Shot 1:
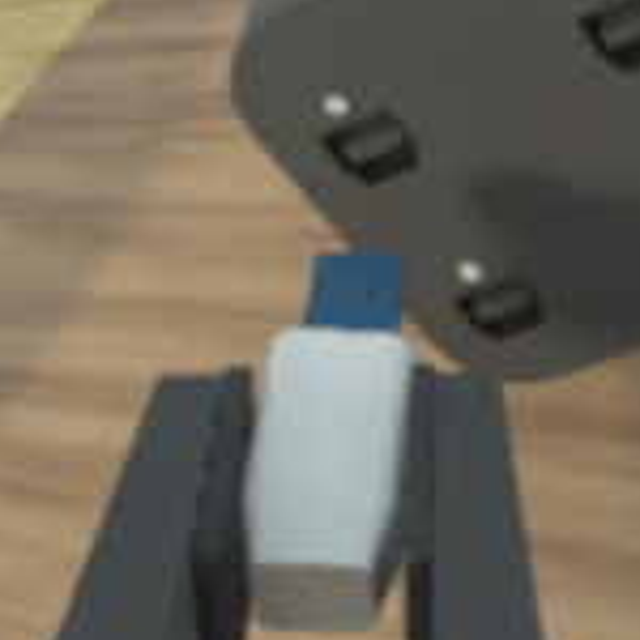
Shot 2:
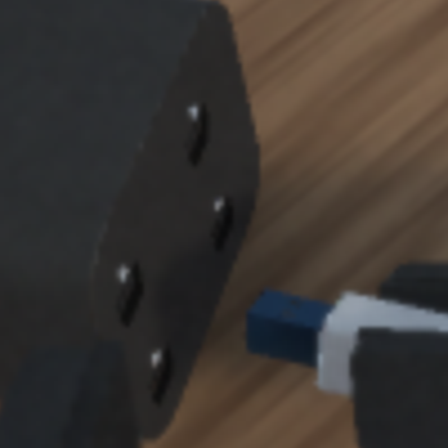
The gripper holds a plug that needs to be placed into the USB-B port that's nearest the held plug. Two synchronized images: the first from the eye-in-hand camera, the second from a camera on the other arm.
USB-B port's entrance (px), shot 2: (130, 296)
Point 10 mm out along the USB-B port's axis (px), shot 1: (362, 214)
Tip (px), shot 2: (253, 321)
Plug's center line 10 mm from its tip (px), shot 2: (317, 336)
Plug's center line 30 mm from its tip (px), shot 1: (320, 544)
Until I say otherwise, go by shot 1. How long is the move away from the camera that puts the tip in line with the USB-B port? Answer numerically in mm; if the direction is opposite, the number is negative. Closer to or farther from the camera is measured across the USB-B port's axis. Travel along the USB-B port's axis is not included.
0.4
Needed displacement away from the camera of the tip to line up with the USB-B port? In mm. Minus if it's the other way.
0.4
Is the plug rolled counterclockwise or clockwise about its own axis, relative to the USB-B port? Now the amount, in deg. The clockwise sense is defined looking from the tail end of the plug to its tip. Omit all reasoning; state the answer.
Clockwise, 32°
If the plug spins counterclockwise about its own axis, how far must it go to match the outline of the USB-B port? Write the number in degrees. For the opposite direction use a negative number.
32
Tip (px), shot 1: (361, 279)
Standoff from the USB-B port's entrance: 19.6 mm
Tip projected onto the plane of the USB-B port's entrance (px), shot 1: (382, 148)
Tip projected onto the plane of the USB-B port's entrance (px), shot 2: (133, 292)
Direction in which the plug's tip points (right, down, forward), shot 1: [0.02, -0.62, 0.78]
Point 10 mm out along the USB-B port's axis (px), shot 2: (191, 311)
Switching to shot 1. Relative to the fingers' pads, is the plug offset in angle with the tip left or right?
Right
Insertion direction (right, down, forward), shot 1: [0.03, -0.61, 0.79]
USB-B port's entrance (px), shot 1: (373, 150)
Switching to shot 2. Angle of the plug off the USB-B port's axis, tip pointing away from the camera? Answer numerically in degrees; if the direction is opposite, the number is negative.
-1
